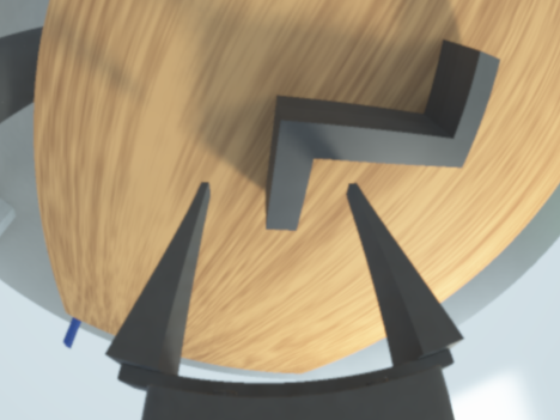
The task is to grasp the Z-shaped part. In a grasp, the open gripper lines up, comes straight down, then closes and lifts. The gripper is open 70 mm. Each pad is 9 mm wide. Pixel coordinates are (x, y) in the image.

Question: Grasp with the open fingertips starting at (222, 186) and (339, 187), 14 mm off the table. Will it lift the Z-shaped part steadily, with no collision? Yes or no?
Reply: Yes
